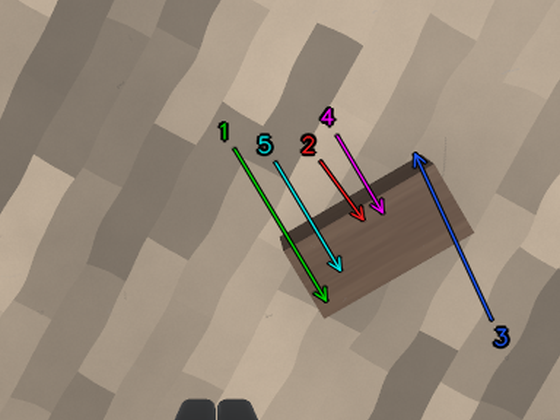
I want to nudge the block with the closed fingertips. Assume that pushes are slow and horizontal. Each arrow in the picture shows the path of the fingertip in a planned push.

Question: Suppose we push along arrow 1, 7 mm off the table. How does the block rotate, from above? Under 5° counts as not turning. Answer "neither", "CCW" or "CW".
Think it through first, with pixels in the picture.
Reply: The push goes from (234, 148) to (325, 300).
In the picture, it goes mostly down.
The center of mass is at (373, 234).
The push's line passes left of the center of mass.
Pushing down, left of the center of mass, turns it counterclockwise.
Answer: CCW
